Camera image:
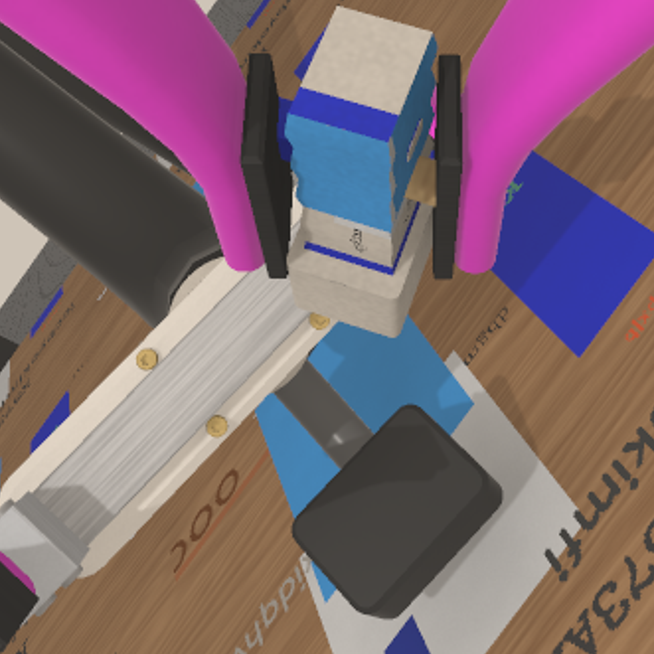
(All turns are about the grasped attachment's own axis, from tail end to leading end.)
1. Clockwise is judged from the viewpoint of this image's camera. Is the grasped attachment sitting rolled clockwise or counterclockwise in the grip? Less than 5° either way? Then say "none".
clockwise
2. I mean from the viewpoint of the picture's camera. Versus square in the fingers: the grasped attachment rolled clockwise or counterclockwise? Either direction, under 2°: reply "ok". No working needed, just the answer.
clockwise
